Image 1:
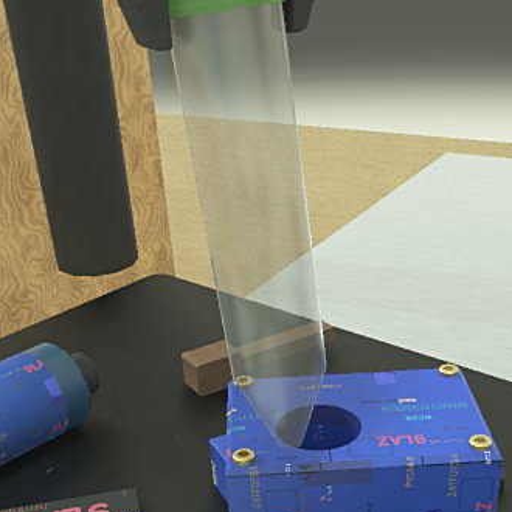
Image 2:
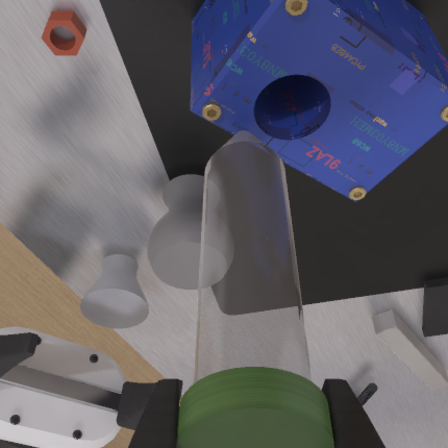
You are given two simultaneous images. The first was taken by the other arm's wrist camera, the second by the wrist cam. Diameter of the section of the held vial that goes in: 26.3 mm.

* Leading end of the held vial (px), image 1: (291, 443)
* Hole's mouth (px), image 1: (318, 426)
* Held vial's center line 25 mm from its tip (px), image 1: (278, 365)
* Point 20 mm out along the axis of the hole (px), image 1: (317, 369)
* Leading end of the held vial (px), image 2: (243, 138)
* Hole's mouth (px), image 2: (292, 108)
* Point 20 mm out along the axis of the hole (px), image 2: (298, 144)
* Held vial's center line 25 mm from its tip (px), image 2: (244, 178)
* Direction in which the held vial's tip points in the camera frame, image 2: [0.04, -0.67, 0.74]
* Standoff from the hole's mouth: 5.2 mm
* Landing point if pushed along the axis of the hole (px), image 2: (242, 129)
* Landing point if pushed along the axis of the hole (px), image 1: (291, 458)
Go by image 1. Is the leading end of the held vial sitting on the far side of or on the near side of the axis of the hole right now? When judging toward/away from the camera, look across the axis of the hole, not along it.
Near side
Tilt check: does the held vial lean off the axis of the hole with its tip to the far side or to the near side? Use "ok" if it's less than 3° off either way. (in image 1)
Near side
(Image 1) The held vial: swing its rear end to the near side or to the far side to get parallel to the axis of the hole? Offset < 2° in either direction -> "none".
Near side
